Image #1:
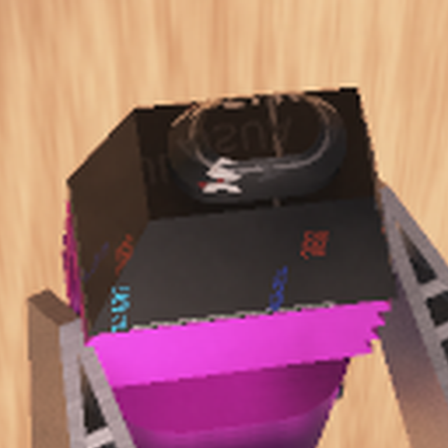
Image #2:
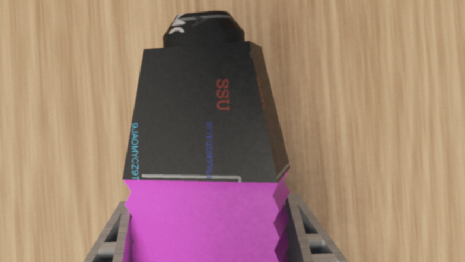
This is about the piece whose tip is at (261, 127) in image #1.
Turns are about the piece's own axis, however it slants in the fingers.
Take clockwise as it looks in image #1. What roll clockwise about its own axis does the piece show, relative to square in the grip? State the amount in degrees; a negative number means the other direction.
18
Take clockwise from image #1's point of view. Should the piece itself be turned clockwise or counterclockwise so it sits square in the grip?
counterclockwise
